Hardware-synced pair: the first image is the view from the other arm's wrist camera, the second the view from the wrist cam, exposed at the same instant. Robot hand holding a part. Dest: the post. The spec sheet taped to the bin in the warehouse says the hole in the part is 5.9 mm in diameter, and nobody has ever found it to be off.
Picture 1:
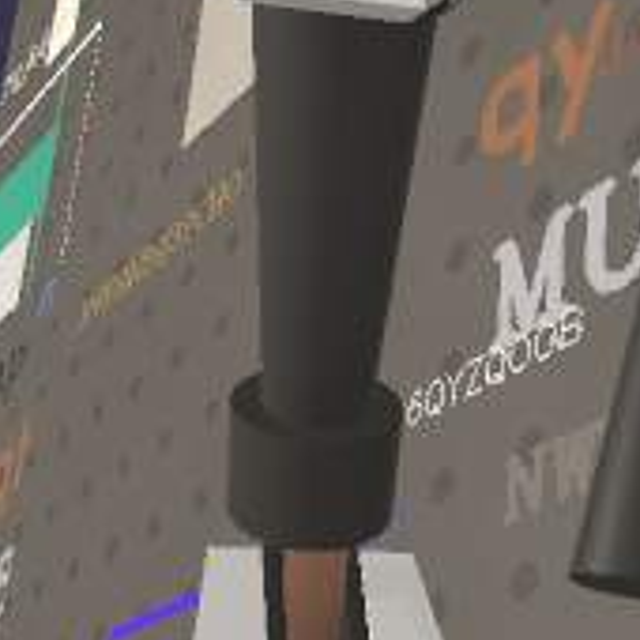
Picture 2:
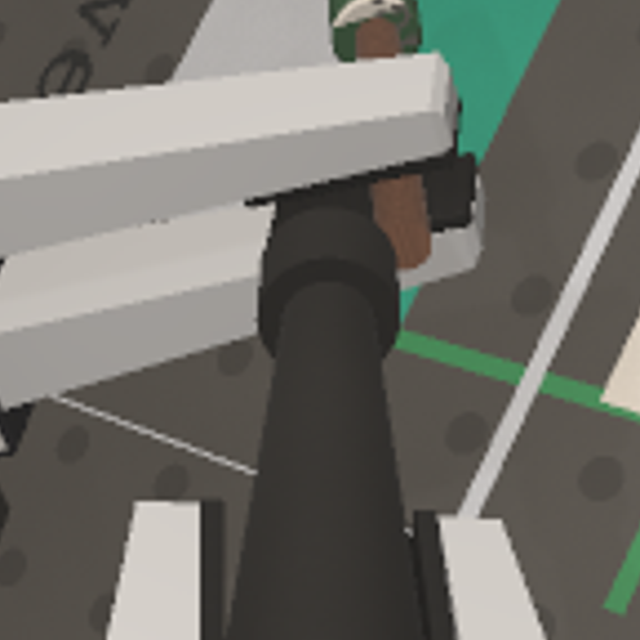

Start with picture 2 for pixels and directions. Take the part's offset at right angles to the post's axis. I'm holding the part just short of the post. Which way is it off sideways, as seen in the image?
Left.

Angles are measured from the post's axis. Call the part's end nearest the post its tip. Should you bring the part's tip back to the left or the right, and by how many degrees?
The left, 2°
